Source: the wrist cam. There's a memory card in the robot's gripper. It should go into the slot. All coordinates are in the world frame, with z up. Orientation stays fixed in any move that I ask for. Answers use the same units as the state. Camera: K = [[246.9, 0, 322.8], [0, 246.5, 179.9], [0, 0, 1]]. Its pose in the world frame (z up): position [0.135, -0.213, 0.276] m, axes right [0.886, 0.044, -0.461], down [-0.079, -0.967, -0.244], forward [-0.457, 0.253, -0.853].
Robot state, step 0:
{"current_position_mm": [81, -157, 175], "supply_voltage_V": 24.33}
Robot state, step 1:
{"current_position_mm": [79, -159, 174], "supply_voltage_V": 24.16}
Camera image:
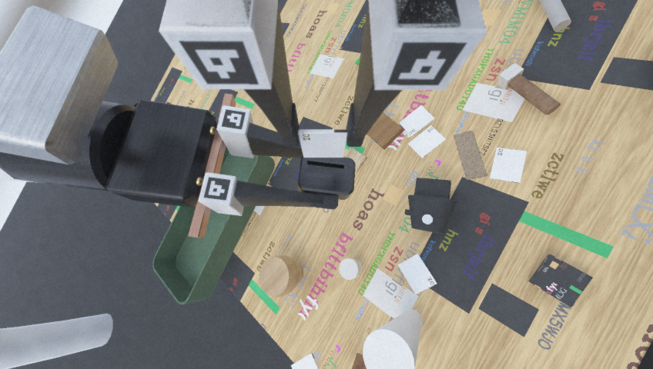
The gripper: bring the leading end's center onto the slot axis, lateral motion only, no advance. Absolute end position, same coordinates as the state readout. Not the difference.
[81, -160, 173]
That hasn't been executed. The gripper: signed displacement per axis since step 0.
[-2, -2, -1]
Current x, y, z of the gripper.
[79, -159, 174]
